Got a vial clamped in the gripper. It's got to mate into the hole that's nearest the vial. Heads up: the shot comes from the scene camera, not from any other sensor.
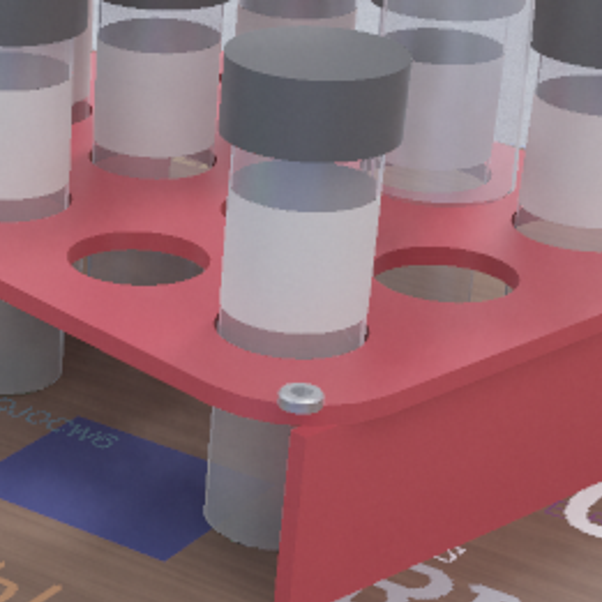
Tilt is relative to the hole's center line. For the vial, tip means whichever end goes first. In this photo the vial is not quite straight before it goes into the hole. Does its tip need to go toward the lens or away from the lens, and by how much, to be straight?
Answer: Away from the lens, 3.2°
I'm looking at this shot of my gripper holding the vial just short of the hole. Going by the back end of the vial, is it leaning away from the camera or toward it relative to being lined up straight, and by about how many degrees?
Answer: Away from the camera, 3.2°
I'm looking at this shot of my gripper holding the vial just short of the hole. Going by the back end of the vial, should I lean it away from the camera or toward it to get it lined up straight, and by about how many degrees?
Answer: Toward the camera, 3.2°
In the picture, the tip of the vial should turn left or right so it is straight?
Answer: left
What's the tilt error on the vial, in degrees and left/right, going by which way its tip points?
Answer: 2.0° right
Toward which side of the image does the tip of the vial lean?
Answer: Right
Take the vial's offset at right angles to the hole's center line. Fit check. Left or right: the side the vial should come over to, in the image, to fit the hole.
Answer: Right
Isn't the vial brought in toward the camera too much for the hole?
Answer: Yes
